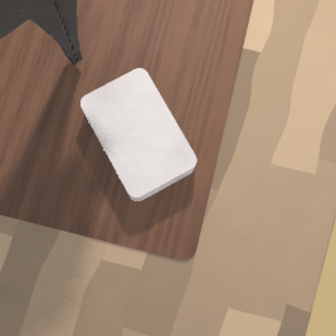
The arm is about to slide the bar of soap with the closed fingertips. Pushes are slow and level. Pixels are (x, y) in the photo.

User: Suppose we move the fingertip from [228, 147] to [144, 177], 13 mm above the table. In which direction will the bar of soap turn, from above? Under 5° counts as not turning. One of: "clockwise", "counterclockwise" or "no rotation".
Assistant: clockwise
